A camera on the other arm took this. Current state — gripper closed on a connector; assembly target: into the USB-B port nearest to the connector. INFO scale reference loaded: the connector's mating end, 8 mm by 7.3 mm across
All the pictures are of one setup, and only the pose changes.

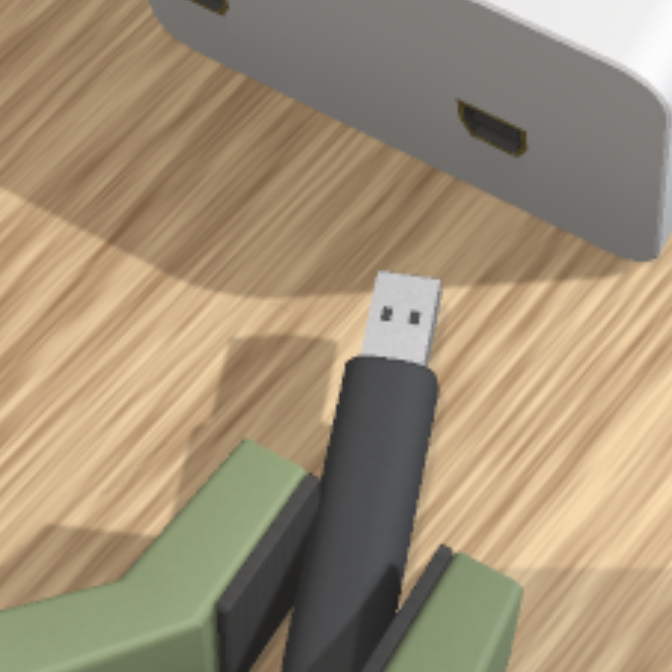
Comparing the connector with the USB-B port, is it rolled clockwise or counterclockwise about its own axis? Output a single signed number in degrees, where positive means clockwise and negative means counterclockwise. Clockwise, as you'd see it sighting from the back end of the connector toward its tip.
0
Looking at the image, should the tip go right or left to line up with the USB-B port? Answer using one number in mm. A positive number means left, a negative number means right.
1.3
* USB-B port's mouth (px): [492, 130]
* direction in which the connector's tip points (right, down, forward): [0.14, -0.88, 0.46]

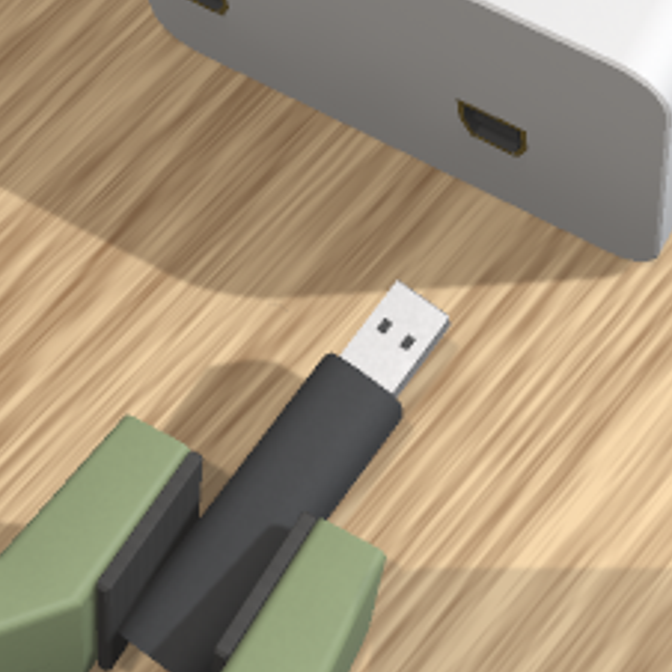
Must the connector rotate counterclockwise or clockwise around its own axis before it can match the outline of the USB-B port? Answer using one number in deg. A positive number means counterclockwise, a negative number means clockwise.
4
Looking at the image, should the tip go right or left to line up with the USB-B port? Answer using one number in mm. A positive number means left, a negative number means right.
4.1
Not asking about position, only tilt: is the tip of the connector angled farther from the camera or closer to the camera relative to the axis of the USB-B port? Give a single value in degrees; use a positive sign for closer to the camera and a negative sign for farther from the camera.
6
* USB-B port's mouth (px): [492, 130]
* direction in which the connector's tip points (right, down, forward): [0.57, -0.76, 0.32]

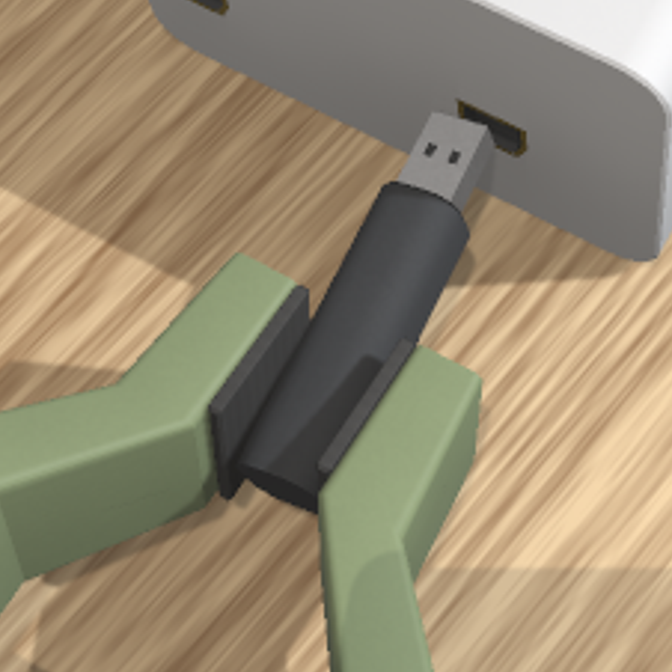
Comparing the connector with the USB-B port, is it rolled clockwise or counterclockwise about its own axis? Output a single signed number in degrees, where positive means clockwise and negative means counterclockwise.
-11
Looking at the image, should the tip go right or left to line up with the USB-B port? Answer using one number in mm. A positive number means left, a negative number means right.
-2.8
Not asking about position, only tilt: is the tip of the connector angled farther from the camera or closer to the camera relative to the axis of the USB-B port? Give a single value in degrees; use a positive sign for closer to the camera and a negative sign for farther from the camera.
-1
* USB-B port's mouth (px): [492, 130]
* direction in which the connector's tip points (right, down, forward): [0.39, -0.81, 0.44]

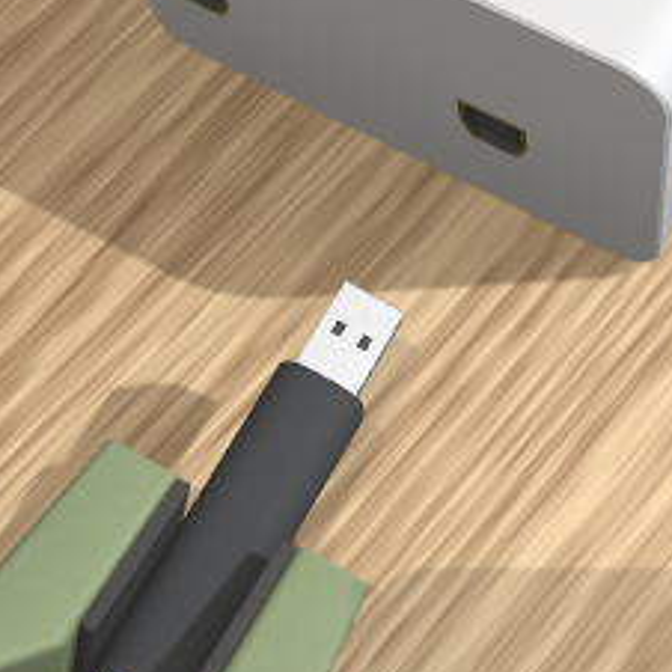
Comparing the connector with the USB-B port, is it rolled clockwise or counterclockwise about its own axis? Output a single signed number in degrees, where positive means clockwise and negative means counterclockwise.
9
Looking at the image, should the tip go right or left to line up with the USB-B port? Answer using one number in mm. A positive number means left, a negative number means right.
-1.3
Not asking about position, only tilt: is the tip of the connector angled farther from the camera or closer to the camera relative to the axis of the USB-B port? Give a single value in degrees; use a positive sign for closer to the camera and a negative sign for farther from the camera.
0
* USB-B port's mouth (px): [492, 130]
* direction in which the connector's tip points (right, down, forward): [0.45, -0.79, 0.42]
